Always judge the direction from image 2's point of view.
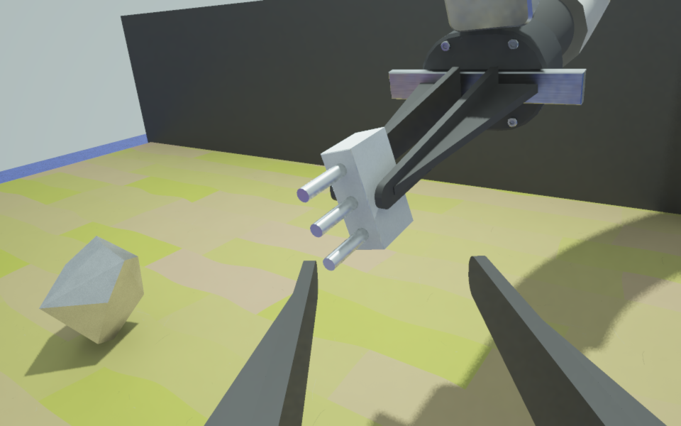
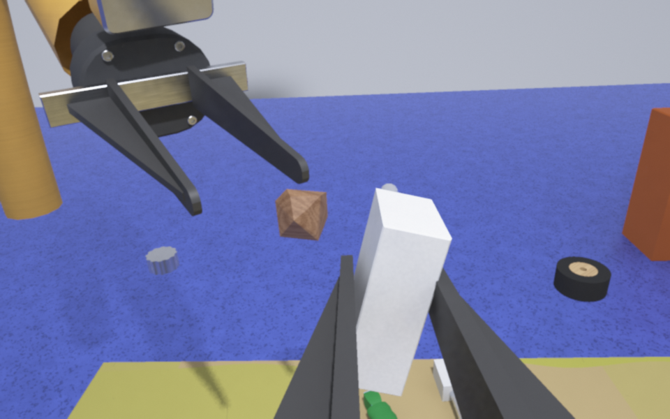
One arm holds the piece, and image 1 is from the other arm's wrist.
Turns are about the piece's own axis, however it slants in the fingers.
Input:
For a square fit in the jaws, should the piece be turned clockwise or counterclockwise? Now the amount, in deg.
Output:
Counterclockwise, 14°

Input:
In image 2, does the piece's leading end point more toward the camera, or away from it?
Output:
Away
